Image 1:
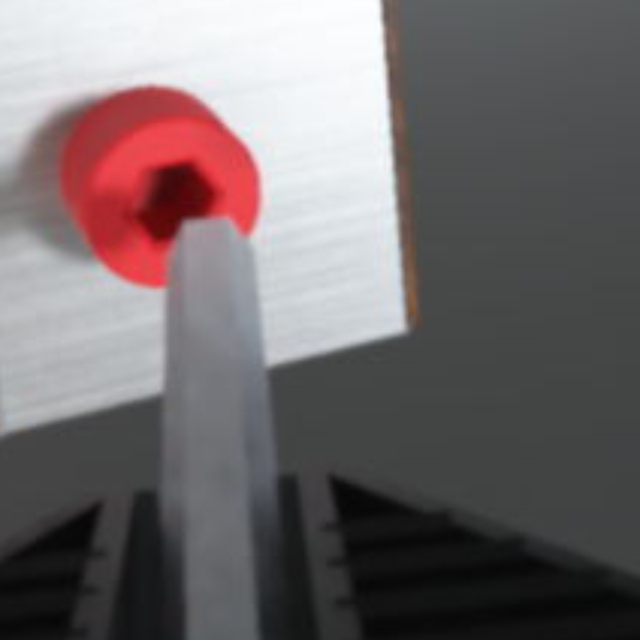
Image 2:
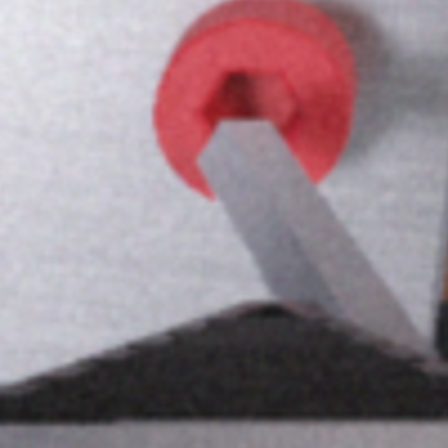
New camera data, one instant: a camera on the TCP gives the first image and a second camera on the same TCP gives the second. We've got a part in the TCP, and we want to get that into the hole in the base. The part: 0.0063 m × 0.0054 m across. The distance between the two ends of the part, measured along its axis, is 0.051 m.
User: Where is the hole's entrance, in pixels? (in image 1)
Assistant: (174, 204)

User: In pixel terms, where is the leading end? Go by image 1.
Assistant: (210, 251)

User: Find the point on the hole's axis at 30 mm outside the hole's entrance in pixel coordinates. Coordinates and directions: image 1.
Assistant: (308, 374)

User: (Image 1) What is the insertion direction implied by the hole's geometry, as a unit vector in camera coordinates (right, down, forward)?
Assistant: [-0.34, -0.29, 0.89]

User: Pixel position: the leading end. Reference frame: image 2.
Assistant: (241, 158)

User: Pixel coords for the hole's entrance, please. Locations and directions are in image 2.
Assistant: (250, 116)

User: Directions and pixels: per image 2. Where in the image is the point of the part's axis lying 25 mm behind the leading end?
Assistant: (328, 294)

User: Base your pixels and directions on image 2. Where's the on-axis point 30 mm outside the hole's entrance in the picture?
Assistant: (210, 260)

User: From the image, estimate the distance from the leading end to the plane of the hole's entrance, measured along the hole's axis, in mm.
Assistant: 10 mm

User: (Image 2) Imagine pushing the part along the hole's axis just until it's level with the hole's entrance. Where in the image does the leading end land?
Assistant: (252, 117)

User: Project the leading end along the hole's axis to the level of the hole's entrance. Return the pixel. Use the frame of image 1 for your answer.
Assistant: (173, 204)

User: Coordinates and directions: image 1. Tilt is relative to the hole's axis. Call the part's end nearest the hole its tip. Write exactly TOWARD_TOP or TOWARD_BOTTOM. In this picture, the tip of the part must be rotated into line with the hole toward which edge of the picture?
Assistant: TOWARD_BOTTOM

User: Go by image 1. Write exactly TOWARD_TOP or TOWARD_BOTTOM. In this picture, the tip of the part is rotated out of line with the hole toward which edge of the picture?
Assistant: TOWARD_TOP
